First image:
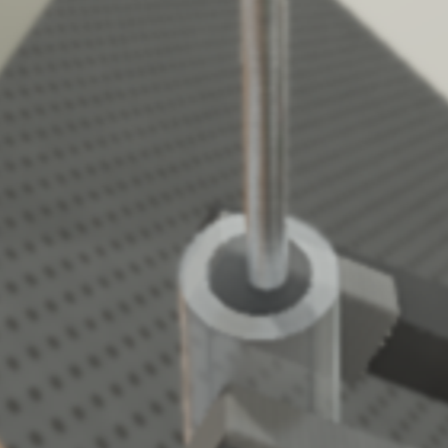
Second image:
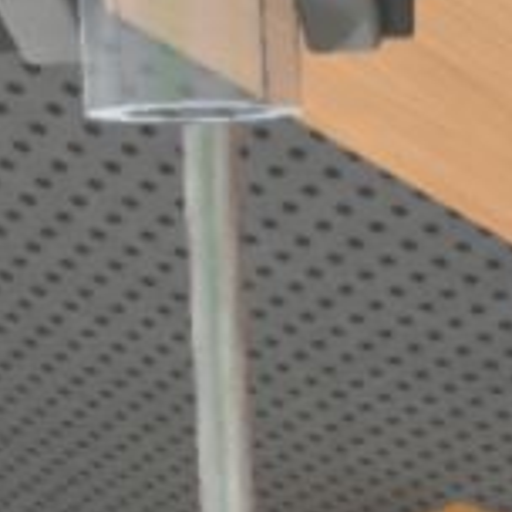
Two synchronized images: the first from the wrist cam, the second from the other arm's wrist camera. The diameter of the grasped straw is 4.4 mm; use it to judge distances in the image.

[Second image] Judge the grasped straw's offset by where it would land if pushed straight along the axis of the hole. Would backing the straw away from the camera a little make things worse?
No
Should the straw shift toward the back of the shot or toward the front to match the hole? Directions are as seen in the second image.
Toward the back
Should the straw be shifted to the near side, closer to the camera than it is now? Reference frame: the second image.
No
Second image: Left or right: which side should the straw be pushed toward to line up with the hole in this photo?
left
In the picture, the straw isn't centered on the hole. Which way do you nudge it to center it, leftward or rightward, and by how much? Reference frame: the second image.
Leftward, 1.0 mm
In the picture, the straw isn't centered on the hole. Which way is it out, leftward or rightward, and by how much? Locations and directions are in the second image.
Rightward, 1.0 mm
